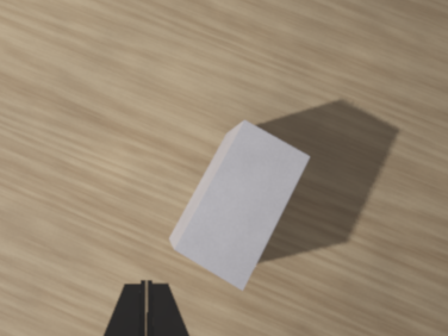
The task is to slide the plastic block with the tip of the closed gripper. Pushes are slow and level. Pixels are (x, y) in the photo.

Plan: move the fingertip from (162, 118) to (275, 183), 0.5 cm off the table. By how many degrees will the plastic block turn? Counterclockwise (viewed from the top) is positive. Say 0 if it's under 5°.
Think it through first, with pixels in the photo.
In the photo, it goes mostly right.
The center of mass is at (233, 201). Projected to the push's height, it's at (227, 200).
The push's line passes above the center of mass.
Pushing right, above the center of mass, turns it clockwise.
Answer: -60
